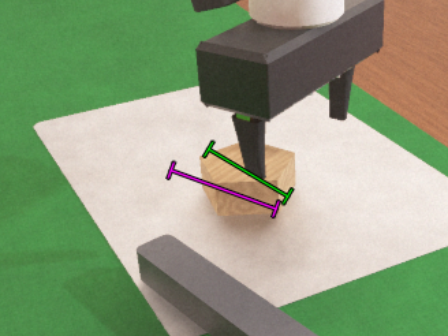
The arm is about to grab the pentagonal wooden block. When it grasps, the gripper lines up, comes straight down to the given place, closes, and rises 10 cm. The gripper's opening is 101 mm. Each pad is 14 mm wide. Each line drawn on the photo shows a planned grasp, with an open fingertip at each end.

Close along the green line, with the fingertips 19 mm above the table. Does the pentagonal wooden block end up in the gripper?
Yes.
